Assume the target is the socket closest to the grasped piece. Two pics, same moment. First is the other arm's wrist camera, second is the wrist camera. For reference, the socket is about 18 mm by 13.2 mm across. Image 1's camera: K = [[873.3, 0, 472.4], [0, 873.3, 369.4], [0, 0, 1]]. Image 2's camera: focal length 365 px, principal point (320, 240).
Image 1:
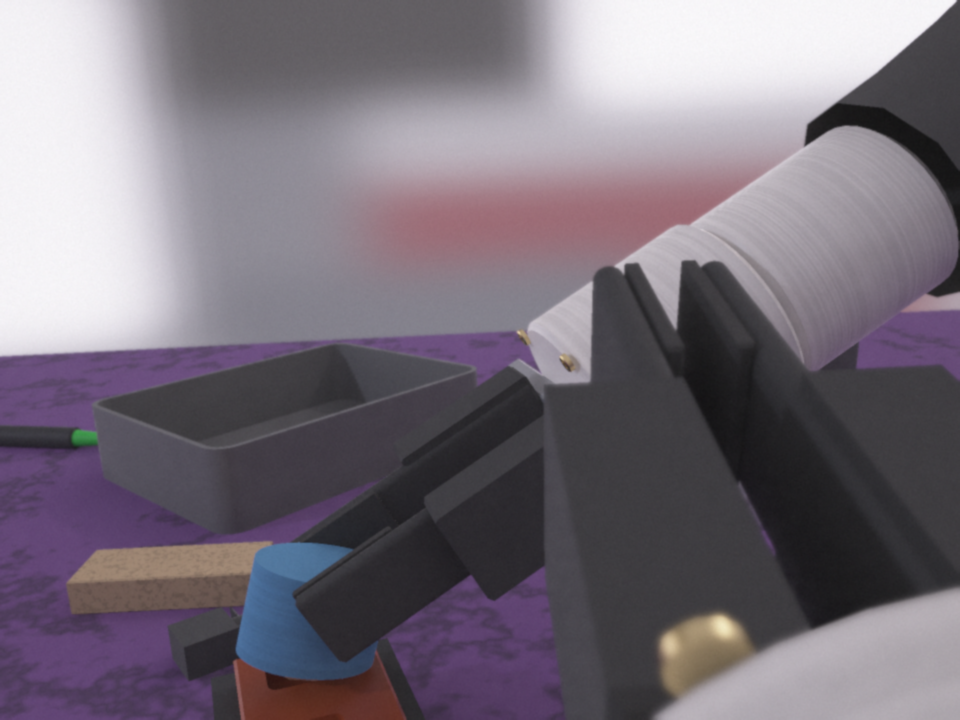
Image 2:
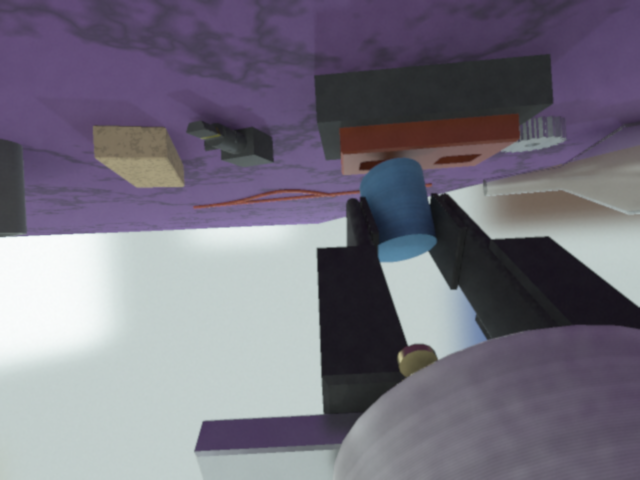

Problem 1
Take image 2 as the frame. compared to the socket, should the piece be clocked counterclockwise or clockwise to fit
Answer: counterclockwise
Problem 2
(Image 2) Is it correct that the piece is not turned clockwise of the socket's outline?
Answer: No
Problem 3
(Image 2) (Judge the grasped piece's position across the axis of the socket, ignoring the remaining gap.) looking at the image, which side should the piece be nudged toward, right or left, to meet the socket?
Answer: left
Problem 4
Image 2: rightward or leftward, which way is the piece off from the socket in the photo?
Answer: rightward
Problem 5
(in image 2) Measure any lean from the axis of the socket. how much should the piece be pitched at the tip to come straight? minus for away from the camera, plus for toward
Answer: +15.9°
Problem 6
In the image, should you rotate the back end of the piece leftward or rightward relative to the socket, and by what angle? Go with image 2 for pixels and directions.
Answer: Leftward, 5.3°
